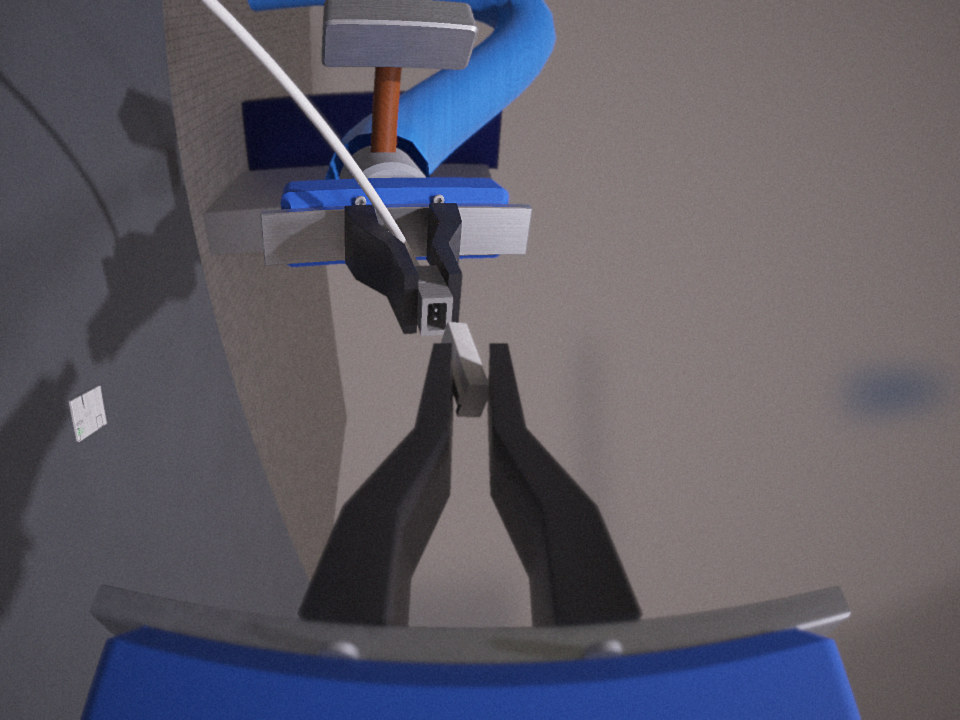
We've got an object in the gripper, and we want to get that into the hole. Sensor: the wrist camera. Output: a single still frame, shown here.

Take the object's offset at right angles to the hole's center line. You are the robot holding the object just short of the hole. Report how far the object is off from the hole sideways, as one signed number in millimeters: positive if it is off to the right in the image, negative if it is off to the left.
+2 mm

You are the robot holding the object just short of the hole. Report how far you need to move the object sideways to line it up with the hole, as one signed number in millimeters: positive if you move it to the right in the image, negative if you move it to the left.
-2 mm

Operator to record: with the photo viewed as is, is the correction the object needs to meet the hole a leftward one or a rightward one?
Leftward

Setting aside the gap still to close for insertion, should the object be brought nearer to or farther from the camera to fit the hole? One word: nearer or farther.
farther

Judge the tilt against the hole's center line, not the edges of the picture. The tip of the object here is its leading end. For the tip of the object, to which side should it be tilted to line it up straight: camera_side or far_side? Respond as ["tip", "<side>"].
["tip", "far_side"]

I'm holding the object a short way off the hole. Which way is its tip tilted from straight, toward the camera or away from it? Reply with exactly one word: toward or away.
toward

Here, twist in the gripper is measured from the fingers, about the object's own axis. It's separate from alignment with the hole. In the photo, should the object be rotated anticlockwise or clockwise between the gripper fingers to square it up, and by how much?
It should be rotated 16.2° anticlockwise between the fingers.

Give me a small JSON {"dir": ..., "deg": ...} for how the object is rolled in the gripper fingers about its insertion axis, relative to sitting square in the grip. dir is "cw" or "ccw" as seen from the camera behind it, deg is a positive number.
{"dir": "cw", "deg": 16.2}

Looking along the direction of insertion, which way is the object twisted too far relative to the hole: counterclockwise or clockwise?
clockwise

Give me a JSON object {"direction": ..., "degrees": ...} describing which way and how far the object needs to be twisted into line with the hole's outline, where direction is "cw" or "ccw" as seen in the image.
{"direction": "ccw", "degrees": 9.8}

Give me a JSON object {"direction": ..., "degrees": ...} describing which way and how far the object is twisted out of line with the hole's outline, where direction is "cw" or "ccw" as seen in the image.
{"direction": "cw", "degrees": 9.8}

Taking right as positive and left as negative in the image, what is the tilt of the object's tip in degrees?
3.5°
